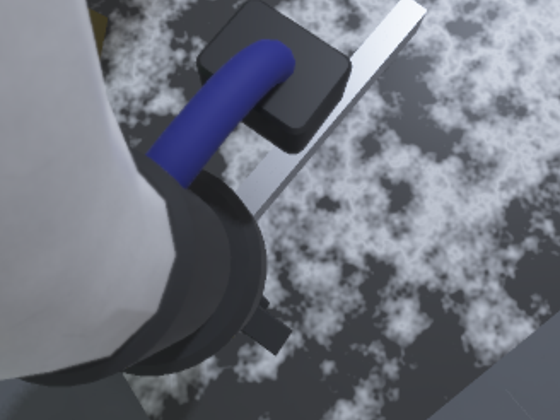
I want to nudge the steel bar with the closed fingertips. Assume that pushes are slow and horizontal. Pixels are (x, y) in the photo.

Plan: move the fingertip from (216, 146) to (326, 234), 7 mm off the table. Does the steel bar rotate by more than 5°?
Yes.
